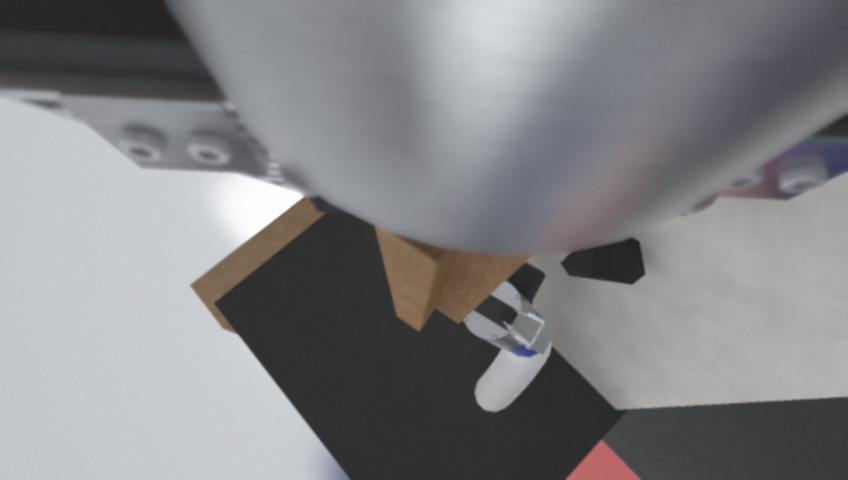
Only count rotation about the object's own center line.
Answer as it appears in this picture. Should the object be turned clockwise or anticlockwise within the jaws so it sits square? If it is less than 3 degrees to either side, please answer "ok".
anticlockwise

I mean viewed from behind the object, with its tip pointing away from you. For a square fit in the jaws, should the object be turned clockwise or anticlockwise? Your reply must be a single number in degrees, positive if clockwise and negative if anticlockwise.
-31.4
